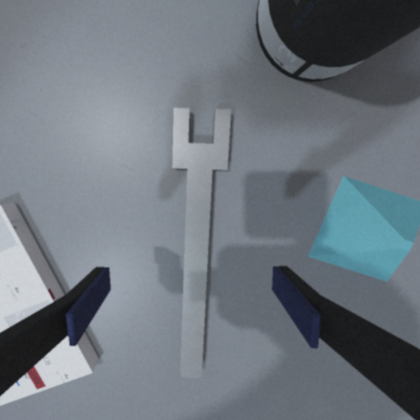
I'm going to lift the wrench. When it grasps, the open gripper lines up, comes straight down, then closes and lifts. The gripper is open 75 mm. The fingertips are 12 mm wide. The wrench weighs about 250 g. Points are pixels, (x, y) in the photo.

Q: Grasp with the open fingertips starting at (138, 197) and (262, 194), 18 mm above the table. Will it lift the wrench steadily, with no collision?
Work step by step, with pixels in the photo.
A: Way in: clear.
Between the pads: nothing. They close 9 mm short of it.
Answer: No
